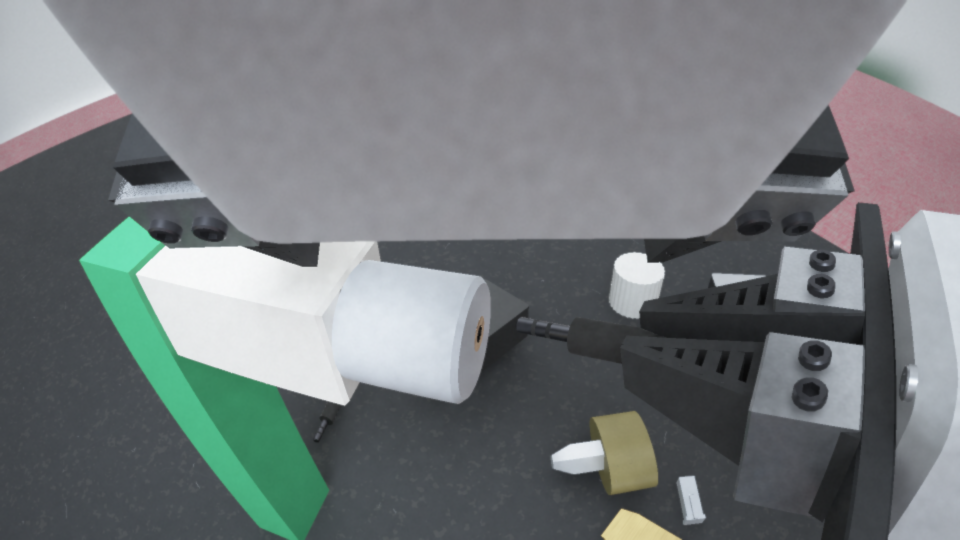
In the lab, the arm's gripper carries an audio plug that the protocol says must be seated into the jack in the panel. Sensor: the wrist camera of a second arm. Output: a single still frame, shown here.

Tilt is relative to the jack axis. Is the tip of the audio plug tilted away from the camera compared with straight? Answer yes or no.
yes

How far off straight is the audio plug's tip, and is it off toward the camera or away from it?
22°, away from the camera

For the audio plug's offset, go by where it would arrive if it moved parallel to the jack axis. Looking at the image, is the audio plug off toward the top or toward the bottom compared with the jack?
It's off toward the top of the image.

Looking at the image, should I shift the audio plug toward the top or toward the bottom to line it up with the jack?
Shift it toward the bottom of the image.

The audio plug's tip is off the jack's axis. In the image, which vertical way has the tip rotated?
Up

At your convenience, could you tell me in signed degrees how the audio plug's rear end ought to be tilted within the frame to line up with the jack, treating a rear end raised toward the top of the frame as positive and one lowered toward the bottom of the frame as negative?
+2°

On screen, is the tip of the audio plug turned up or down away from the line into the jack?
up

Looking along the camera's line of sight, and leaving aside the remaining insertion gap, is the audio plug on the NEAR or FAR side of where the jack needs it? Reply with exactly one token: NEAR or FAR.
FAR

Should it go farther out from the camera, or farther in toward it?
Farther in toward the camera, 2 mm.

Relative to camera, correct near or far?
Near
